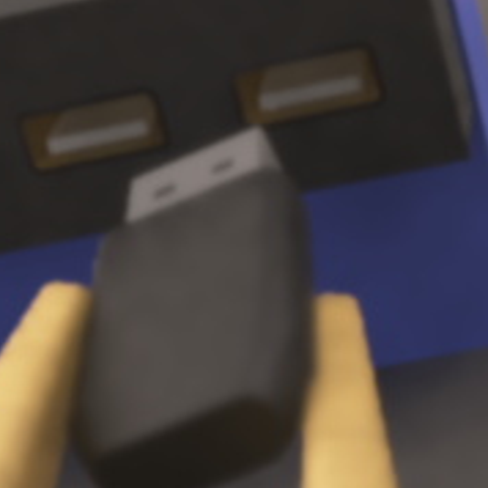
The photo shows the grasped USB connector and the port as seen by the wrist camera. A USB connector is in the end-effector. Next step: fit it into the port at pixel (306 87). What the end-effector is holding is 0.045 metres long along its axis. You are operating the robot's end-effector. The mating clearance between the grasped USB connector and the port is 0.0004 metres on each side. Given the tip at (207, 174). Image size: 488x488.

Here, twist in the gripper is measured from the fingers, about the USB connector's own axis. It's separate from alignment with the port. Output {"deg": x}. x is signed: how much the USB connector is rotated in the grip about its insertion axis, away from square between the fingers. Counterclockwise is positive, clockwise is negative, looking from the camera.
{"deg": 26}
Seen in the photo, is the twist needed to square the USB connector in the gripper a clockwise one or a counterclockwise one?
It's a clockwise twist.
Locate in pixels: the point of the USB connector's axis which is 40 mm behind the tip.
(192, 417)
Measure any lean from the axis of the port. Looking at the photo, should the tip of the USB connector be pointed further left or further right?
It should be pointed further right.
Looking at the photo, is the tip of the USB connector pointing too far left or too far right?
It's pointing too far left.
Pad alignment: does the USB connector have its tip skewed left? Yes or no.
Yes
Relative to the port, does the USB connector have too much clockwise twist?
No.
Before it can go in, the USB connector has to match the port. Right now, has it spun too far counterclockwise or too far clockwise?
counterclockwise
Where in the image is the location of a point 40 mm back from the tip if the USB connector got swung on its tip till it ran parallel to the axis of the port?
(122, 420)
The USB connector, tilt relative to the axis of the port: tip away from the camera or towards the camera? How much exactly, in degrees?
Away, 2°
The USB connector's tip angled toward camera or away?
away
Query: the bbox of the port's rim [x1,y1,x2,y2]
[233, 47, 380, 126]
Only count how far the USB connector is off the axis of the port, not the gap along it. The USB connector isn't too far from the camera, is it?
Yes, it is.
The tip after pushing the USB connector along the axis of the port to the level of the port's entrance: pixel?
(229, 110)
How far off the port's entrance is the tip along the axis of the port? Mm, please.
15 mm
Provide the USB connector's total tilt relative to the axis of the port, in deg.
7°
